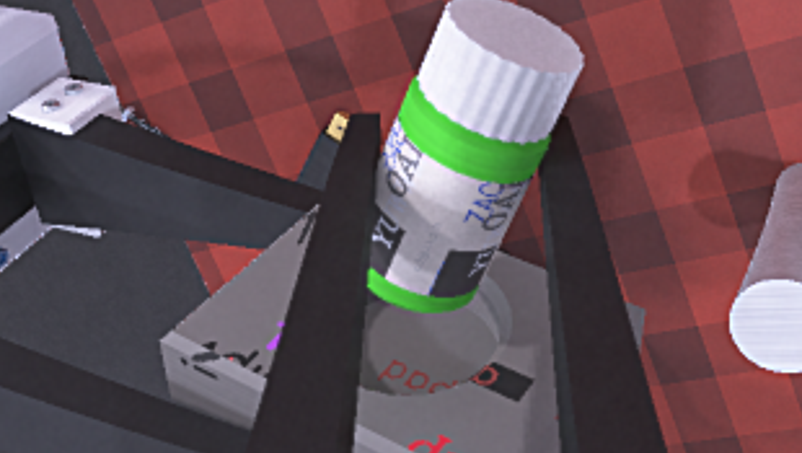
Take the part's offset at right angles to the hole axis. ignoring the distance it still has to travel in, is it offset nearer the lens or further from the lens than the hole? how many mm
nearer the lens, 2.2 mm
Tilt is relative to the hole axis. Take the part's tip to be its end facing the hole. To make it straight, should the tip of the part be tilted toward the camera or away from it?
The tip should be tilted 3° away from the camera.
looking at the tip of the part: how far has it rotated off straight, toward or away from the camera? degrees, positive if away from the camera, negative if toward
-3°
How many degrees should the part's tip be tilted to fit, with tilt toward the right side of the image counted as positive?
21°
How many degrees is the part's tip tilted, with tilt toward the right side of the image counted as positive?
-21°
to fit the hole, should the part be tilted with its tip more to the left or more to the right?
right
